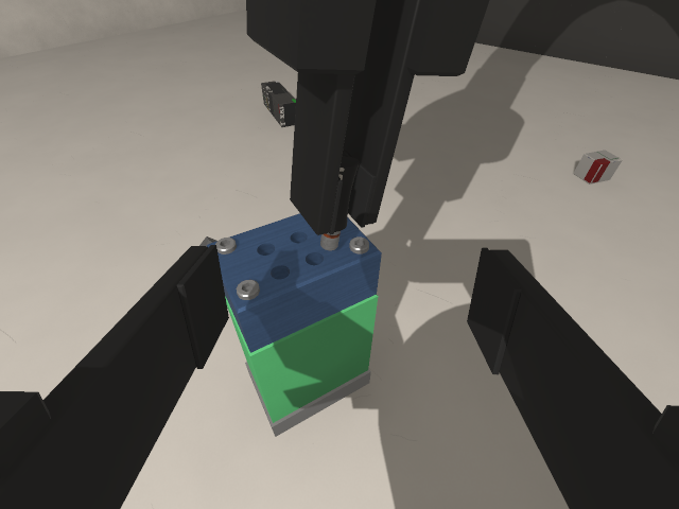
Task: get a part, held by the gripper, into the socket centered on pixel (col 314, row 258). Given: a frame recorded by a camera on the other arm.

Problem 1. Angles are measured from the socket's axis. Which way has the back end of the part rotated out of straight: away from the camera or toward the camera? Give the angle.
Away from the camera, 4°
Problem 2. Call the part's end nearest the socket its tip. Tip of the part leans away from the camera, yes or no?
No
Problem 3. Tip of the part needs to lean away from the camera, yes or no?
Yes
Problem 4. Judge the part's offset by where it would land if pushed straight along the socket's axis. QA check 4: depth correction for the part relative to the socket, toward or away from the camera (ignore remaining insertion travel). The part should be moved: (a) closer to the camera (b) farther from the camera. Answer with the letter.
a
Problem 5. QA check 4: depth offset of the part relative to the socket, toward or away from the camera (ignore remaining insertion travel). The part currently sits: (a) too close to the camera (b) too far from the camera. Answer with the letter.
b
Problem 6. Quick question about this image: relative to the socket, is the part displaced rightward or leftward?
It's displaced rightward.
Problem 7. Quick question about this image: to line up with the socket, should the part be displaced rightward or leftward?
It should be displaced leftward.
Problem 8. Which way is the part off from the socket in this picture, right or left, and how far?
Right, 4.9 mm
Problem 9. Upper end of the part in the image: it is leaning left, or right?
right
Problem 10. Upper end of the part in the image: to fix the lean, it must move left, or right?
left
